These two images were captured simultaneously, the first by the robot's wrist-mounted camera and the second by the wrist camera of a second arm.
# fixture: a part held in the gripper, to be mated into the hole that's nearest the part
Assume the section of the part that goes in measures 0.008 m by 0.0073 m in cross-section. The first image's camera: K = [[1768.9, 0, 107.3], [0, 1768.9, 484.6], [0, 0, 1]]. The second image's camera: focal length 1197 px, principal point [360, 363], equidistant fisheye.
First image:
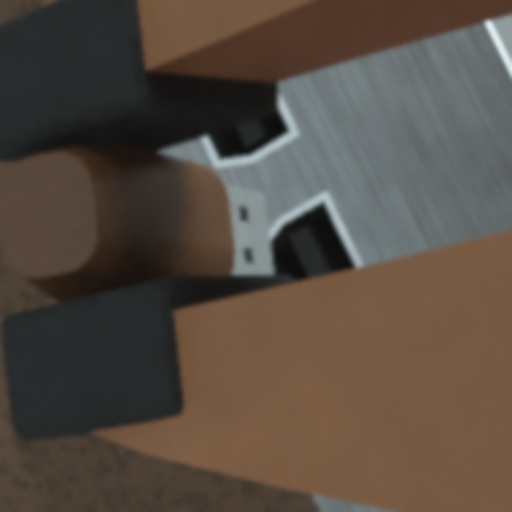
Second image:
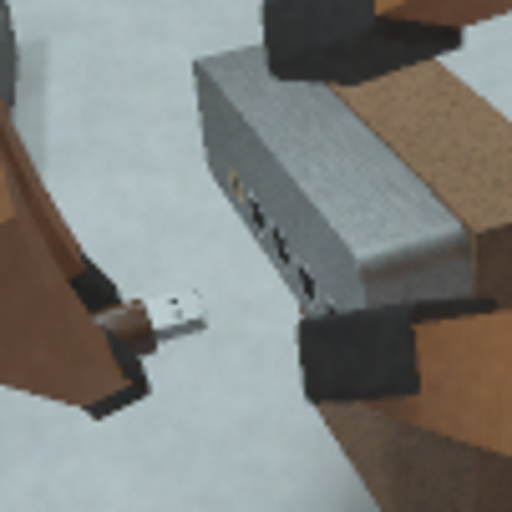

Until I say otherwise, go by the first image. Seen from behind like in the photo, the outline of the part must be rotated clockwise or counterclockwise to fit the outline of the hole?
counterclockwise
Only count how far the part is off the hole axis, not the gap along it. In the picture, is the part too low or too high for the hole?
It's too high in the picture.
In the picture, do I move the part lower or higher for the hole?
Move it lower in the picture.
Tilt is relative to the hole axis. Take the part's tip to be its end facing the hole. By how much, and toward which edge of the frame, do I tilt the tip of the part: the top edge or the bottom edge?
2° toward the top edge
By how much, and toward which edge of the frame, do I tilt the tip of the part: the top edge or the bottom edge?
2° toward the top edge
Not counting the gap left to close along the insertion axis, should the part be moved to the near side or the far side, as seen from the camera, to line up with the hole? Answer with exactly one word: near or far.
far
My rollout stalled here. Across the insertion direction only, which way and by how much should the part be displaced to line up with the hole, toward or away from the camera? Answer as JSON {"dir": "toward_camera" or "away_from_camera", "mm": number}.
{"dir": "away_from_camera", "mm": 2}
